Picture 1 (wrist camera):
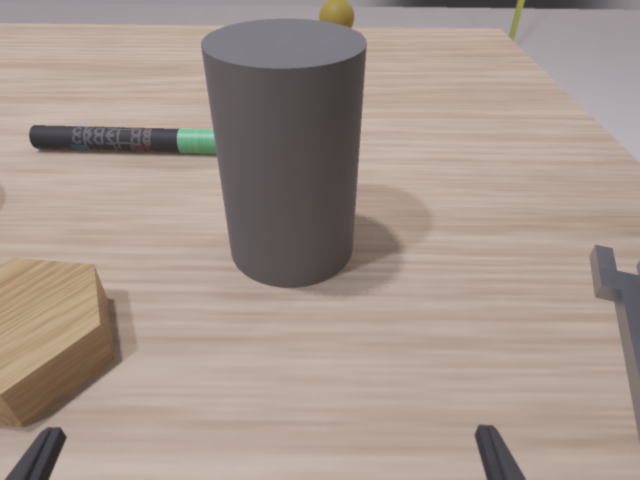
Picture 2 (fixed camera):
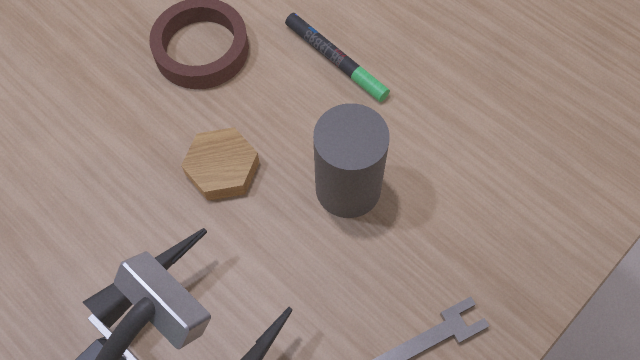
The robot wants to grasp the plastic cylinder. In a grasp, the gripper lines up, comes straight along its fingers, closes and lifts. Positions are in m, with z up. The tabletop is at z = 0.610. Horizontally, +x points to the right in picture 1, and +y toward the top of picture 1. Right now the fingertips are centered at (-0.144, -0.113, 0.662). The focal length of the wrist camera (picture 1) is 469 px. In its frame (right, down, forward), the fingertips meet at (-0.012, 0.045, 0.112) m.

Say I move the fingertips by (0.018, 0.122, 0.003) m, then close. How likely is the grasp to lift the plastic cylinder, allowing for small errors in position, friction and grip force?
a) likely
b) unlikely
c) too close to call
c

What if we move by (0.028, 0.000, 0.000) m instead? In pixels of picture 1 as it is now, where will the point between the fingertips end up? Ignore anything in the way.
(388, 430)

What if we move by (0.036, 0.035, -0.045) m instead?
(387, 402)

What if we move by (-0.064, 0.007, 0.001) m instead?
(16, 400)

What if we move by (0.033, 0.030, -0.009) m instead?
(391, 350)

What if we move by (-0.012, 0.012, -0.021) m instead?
(238, 427)

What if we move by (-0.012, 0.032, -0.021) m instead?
(244, 368)
